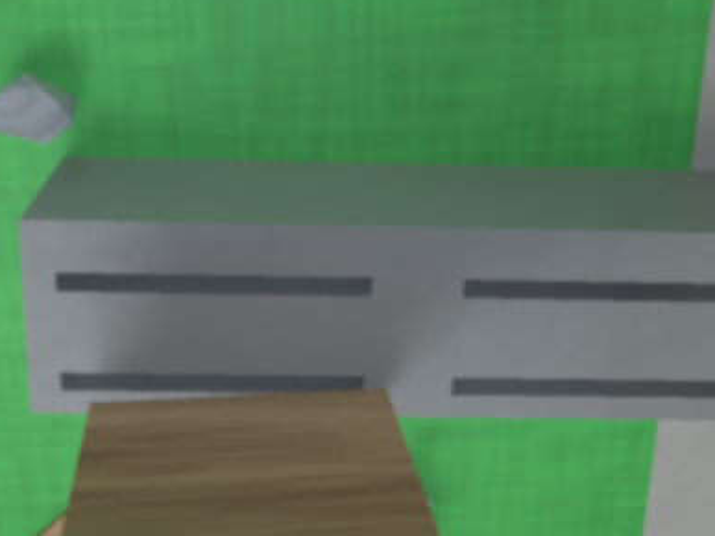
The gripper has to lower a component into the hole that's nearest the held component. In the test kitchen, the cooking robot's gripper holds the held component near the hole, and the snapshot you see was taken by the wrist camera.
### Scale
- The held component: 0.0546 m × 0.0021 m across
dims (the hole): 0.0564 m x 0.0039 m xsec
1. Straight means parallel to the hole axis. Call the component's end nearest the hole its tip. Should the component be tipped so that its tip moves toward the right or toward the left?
Its tip should move toward the right.
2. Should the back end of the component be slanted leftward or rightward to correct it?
It should be slanted leftward.
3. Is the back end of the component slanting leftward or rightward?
It slants rightward.
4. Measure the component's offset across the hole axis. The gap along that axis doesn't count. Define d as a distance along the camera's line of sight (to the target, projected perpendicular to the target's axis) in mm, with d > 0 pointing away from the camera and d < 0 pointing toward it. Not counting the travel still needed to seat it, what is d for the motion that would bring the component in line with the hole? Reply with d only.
-2.0
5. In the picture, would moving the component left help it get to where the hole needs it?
Yes
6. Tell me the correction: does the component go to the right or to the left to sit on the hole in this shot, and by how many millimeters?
To the left, 5.3 millimeters
